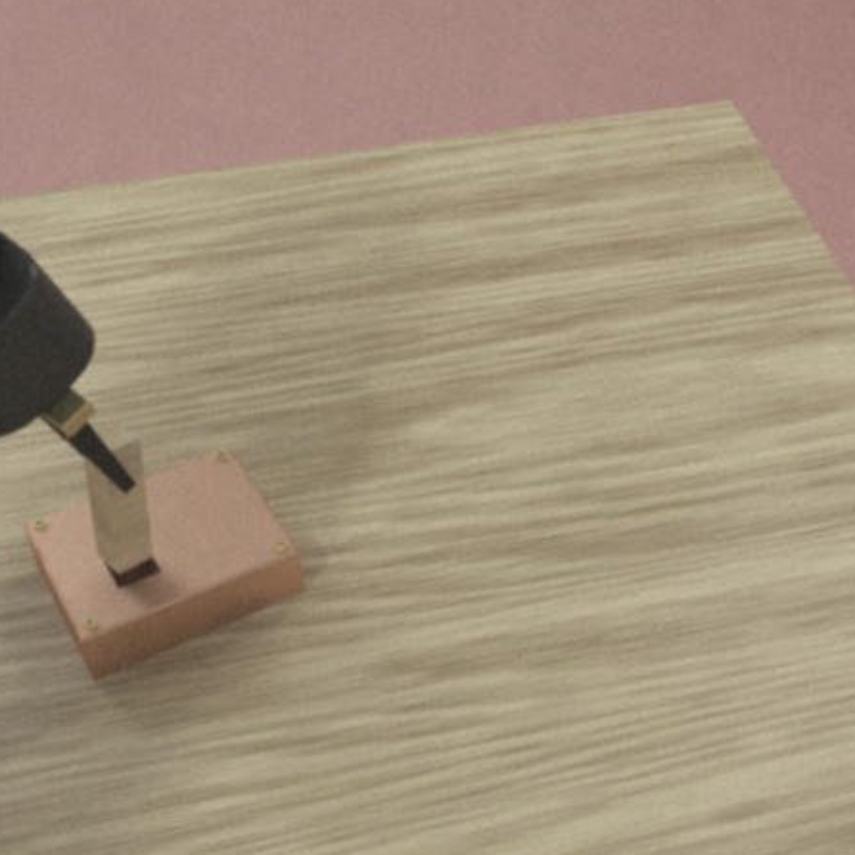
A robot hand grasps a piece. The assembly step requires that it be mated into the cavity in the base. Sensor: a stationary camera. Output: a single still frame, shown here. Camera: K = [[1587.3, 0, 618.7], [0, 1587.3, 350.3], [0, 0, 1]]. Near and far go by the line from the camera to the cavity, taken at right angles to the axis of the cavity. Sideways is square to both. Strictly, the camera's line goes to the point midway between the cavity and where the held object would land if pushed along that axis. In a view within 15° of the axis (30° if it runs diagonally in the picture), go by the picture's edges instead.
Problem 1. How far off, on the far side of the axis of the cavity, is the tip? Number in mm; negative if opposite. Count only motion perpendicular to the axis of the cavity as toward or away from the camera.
-0.3
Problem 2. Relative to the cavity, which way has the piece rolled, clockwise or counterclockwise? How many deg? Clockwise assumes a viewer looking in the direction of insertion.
counterclockwise, 14°
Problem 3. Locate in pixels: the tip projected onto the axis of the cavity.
[129, 554]
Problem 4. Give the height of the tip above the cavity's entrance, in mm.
6.7 mm
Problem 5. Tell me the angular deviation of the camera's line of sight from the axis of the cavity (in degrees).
46°
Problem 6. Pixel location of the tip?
[125, 556]
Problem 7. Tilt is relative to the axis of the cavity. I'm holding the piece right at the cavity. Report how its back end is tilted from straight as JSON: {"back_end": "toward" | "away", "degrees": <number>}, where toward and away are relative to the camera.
{"back_end": "away", "degrees": 3}
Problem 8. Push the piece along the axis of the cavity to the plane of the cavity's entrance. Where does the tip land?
[128, 568]
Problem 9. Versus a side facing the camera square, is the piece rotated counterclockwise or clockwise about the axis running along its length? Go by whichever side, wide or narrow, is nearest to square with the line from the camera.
counterclockwise
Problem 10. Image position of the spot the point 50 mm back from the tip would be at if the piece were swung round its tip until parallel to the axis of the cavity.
[101, 463]
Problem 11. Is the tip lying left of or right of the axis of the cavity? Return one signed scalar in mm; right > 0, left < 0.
-1.7
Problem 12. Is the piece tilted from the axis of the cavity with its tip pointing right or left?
left
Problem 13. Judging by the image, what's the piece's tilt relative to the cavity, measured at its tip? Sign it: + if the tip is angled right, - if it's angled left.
-5°
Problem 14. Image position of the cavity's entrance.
[132, 566]
